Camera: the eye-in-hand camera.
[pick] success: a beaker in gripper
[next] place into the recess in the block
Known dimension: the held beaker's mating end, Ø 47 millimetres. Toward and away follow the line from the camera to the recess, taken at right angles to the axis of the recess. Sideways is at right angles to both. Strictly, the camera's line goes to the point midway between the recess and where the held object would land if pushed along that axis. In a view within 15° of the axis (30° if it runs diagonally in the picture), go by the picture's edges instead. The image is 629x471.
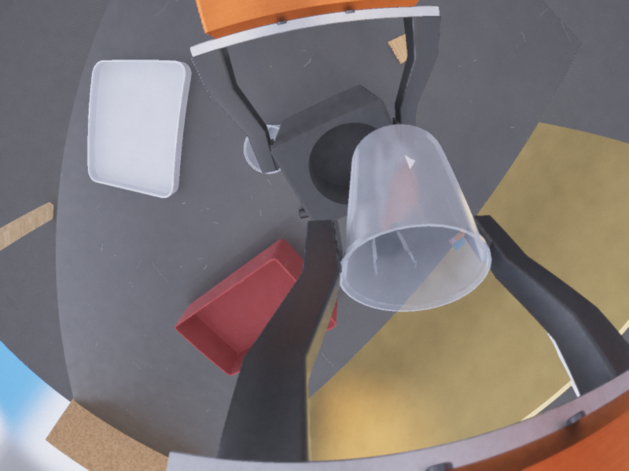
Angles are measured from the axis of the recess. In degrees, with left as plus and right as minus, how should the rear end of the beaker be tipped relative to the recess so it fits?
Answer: -13°
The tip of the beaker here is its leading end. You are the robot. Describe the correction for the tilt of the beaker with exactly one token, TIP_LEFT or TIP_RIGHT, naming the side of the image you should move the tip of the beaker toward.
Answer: TIP_LEFT
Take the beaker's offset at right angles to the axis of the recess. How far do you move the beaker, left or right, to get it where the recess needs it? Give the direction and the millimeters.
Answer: 21.8 mm left
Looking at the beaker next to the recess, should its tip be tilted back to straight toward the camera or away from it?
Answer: Its tip should be tilted back away from the camera.
